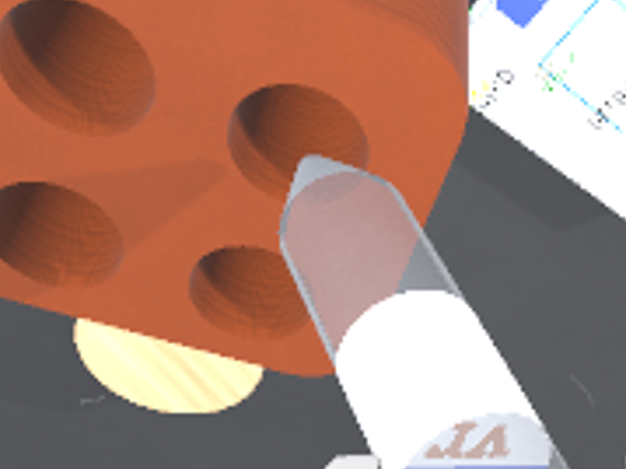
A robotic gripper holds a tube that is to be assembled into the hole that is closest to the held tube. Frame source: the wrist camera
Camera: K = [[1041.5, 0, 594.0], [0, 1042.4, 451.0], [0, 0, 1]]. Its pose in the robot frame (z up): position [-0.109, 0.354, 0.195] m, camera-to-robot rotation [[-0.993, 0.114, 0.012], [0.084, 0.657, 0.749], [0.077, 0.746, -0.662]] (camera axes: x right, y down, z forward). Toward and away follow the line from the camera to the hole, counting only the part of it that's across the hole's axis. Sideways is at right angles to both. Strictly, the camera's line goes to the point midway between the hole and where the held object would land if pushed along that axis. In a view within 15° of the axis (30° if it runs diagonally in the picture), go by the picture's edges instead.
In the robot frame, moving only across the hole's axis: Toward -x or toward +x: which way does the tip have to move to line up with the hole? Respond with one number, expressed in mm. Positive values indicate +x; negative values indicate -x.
+3.2
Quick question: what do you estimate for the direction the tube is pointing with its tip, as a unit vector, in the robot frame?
[0.36, -0.04, -0.93]
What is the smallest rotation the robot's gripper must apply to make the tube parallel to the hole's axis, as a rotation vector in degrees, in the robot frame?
[2, 21, 0]
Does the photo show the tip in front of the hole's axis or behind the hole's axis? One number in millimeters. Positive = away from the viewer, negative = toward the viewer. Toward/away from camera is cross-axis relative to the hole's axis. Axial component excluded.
-2.6
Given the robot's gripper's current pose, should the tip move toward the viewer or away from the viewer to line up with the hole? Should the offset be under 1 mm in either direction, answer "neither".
Away
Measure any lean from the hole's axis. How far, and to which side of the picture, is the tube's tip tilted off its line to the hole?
20° to the left
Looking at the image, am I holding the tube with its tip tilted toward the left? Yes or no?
Yes
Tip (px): [312, 168]
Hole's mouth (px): [299, 147]
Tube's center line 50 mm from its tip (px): [437, 402]
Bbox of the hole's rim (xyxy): [227, 83, 368, 205]
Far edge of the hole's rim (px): [288, 203]
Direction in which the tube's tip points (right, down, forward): [-0.44, -0.68, 0.59]
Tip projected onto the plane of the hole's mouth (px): [318, 136]
